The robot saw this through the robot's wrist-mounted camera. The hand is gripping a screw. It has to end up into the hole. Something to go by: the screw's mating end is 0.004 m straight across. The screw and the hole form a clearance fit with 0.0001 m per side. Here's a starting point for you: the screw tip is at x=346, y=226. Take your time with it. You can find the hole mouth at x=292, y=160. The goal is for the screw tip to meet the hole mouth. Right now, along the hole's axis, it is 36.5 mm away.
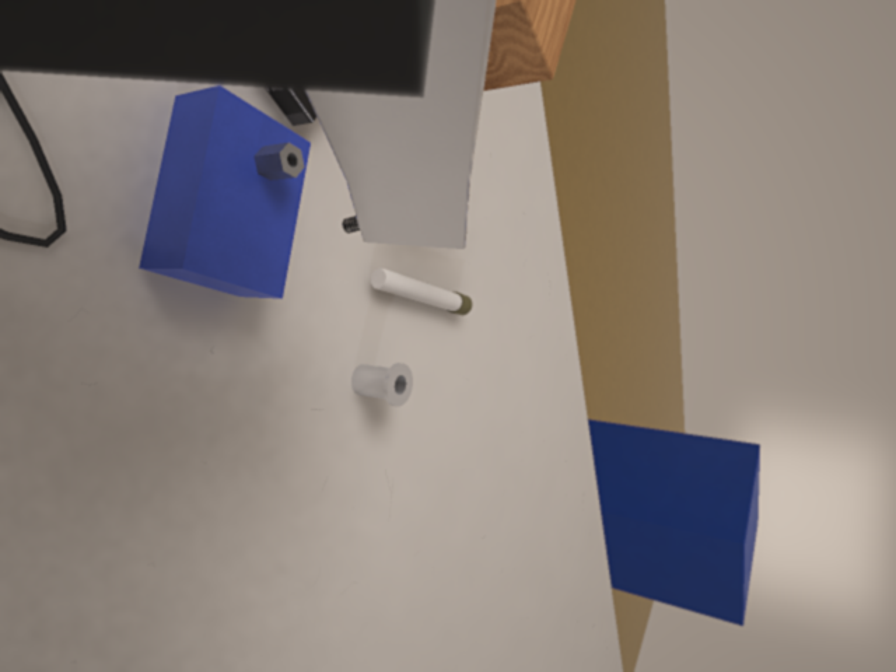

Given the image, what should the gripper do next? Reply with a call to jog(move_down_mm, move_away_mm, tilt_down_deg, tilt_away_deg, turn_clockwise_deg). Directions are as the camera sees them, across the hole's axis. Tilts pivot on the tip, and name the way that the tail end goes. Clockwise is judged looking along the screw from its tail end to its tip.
jog(-18.7, 20.8, 10, -5, 0)
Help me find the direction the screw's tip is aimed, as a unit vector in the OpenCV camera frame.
[-0.86, 0.13, 0.49]
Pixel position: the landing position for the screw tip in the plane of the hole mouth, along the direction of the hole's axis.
x=248, y=230
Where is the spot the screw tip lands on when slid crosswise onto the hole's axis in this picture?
x=388, y=148
